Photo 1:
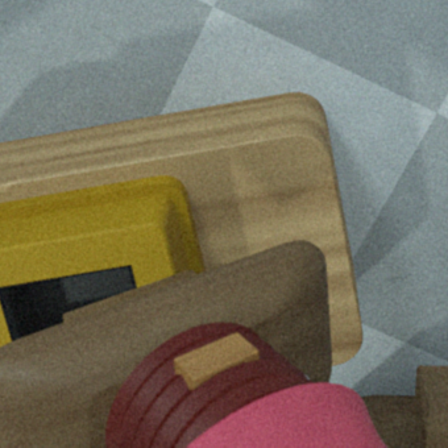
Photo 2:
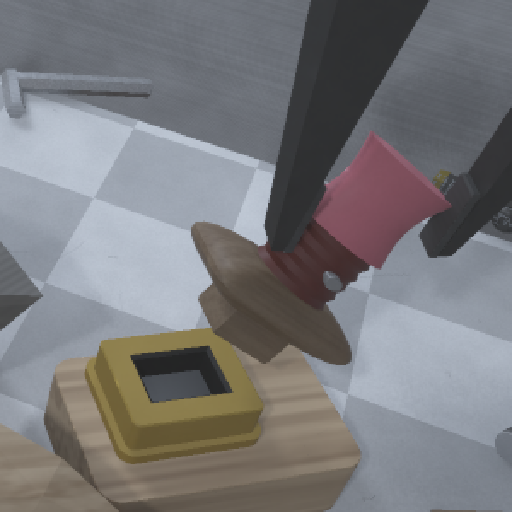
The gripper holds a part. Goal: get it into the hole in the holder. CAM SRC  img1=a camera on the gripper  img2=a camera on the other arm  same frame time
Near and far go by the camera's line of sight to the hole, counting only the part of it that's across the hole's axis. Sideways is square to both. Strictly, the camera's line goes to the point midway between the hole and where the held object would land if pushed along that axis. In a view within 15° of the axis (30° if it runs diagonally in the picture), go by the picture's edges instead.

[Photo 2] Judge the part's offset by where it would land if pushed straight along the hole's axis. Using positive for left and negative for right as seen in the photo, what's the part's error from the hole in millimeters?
-7.8 mm
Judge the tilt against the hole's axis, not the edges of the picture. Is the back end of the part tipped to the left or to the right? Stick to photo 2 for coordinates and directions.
right
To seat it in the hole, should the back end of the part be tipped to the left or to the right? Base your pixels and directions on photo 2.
left
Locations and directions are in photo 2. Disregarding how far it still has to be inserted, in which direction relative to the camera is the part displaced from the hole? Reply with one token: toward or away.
away
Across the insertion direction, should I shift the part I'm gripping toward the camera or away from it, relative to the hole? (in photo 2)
I should shift it toward the camera.
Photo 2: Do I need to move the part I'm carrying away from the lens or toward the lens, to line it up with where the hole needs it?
I need to move it toward the lens.
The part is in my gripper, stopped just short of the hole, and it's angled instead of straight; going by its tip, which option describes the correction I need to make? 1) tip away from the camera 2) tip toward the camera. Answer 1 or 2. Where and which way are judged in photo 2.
1
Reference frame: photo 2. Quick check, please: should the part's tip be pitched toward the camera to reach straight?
No
